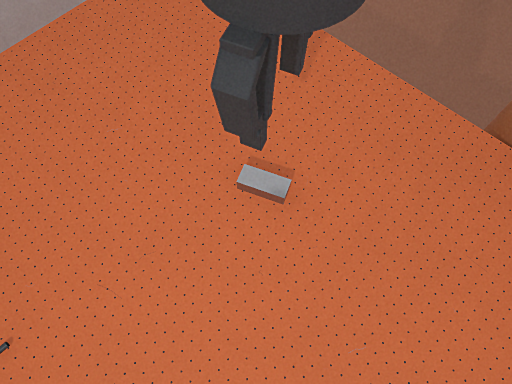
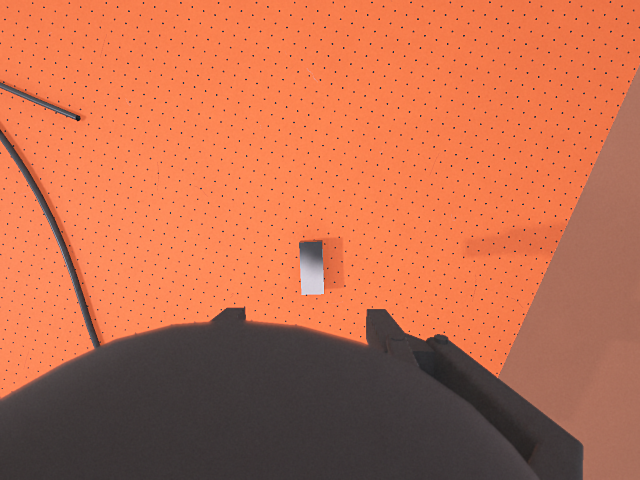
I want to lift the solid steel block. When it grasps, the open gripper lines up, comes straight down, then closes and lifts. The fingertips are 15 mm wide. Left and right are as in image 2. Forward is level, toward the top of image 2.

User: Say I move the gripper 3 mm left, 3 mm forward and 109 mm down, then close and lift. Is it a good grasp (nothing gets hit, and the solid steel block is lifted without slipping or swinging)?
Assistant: No
